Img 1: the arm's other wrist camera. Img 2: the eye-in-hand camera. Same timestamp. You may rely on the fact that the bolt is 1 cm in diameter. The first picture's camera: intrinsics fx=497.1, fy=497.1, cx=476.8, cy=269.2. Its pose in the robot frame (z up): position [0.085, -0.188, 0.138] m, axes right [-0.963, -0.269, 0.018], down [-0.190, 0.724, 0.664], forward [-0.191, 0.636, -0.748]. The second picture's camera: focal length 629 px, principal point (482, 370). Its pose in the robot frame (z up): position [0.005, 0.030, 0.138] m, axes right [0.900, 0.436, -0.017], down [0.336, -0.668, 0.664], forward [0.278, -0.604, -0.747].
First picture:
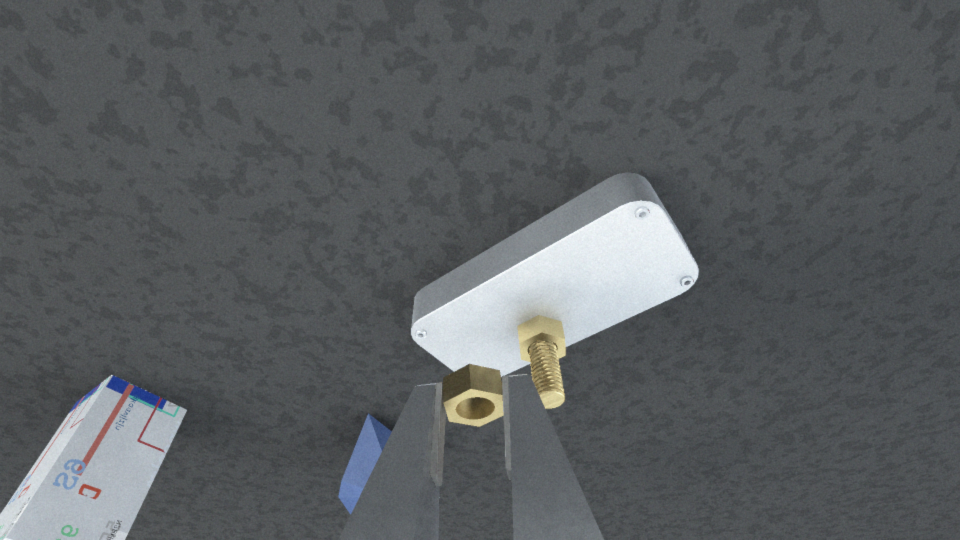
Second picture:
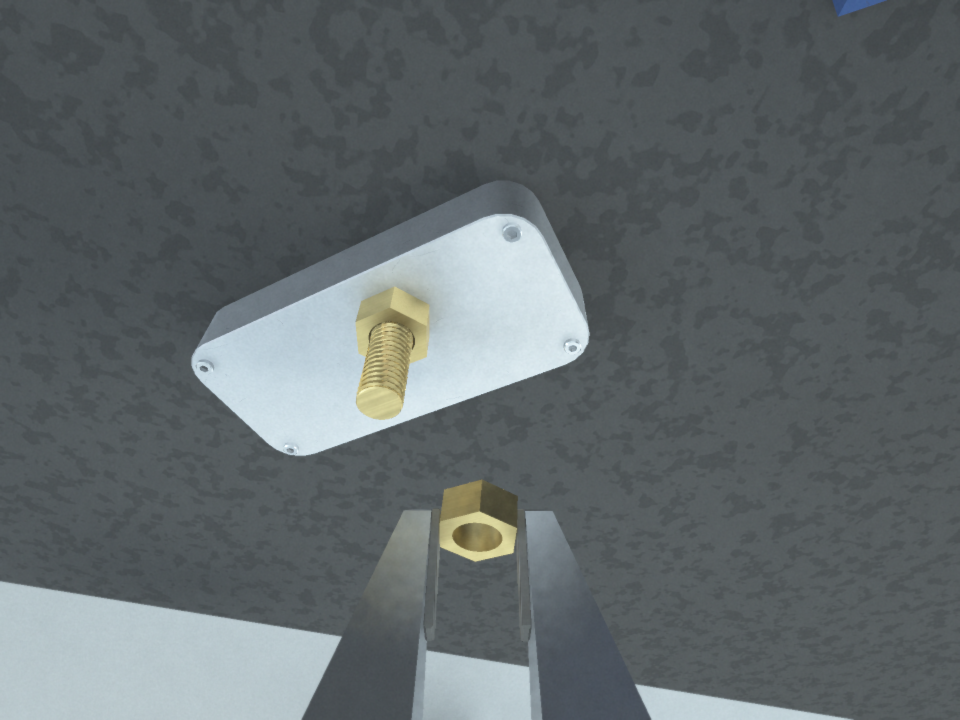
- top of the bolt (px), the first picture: (550, 400)
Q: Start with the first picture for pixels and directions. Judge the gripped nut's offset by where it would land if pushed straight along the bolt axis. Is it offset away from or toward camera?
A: Toward
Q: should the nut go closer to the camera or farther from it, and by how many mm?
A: farther from the camera, 22.3 mm
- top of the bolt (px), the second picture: (379, 404)
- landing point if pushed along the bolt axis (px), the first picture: (473, 363)
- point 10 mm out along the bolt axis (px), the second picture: (371, 441)
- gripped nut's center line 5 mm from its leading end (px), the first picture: (474, 397)
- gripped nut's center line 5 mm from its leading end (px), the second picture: (478, 523)
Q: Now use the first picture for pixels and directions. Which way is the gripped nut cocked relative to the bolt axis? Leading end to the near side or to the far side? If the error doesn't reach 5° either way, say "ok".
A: ok
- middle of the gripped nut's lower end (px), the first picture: (473, 382)
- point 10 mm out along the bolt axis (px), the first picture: (554, 428)
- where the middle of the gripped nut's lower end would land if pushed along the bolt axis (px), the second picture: (480, 479)
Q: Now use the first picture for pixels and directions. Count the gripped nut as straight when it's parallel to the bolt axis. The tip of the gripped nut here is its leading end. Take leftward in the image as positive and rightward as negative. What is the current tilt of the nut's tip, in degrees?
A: 3°
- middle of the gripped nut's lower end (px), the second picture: (479, 504)
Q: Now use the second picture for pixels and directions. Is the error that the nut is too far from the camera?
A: Yes
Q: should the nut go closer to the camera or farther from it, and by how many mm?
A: closer to the camera, 21.3 mm
